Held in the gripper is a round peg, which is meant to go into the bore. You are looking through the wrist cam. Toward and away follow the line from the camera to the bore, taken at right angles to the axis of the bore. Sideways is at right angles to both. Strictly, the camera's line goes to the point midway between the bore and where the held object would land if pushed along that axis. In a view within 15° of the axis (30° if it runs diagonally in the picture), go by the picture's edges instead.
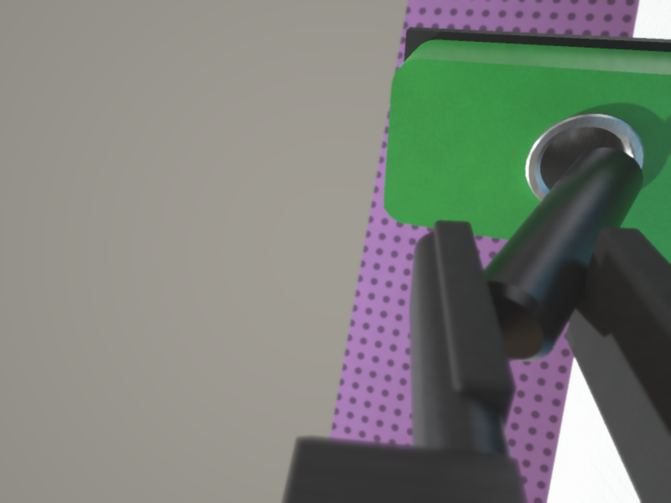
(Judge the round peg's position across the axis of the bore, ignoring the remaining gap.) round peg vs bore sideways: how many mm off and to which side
3 mm, right
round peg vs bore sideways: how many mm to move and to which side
3 mm, left
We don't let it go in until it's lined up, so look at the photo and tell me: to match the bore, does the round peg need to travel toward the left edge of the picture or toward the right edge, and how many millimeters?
Toward the left edge, 3 mm
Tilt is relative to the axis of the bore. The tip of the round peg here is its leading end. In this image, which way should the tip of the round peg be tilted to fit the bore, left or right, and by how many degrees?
Left, 21 degrees
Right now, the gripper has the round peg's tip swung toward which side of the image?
Right
